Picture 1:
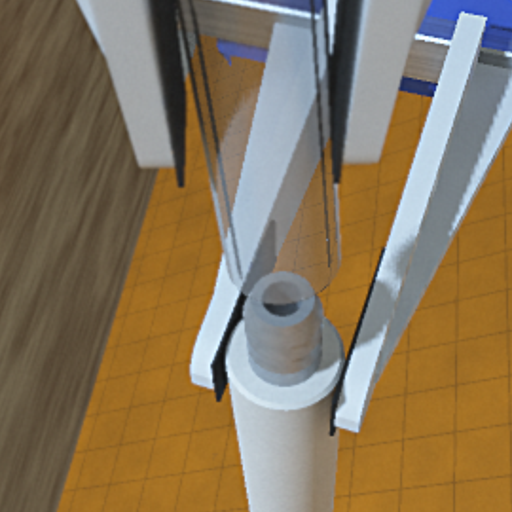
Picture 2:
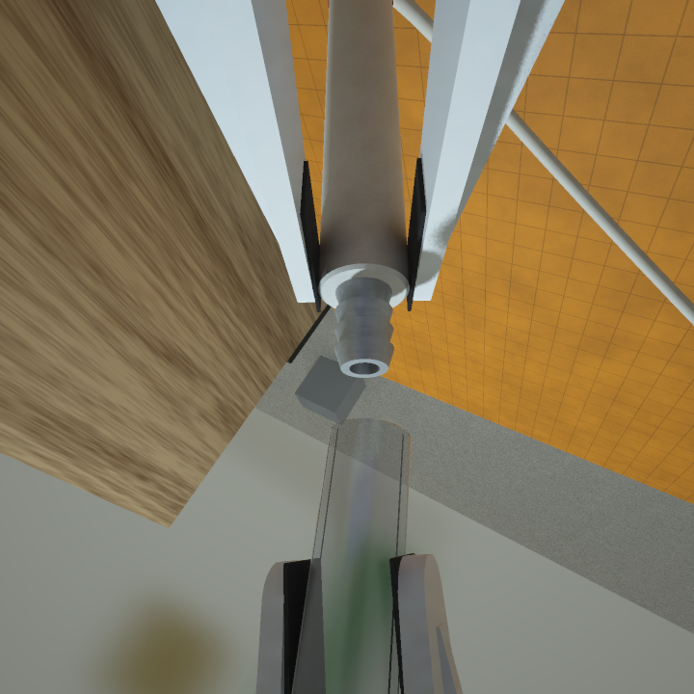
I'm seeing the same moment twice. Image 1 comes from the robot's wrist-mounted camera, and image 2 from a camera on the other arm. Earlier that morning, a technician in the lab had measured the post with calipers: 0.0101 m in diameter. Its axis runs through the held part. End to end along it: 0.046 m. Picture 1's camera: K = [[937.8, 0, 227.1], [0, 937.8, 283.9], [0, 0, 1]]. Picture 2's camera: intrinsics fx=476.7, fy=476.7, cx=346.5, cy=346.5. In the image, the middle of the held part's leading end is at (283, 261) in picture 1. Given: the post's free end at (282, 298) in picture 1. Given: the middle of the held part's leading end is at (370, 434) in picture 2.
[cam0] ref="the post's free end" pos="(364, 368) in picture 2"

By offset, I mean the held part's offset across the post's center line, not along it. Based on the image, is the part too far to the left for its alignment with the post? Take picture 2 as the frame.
No

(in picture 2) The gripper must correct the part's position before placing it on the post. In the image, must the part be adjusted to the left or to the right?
To the left
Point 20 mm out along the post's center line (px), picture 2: (365, 494)
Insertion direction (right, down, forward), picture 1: [0.07, 0.52, 0.85]
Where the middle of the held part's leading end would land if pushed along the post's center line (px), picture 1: (285, 308)
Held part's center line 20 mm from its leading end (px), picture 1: (266, 123)
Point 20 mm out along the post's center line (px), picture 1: (278, 201)
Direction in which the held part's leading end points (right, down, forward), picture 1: [0.13, 0.64, 0.76]
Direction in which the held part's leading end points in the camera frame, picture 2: [0.12, -0.83, 0.54]

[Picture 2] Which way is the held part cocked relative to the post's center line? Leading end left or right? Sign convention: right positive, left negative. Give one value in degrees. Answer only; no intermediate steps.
6

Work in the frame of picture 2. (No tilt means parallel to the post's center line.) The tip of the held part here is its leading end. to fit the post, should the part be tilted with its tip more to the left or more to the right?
left
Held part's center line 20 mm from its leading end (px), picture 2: (357, 573)
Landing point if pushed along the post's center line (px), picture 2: (369, 371)

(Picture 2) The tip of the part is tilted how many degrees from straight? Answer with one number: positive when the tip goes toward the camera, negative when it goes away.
-7°

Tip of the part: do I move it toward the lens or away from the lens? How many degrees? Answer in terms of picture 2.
Toward the lens, 7°

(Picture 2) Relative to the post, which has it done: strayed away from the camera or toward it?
away

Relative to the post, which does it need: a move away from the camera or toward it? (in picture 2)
toward

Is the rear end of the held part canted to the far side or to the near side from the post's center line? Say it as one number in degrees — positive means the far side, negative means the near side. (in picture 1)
9

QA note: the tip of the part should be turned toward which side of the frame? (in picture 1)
Left
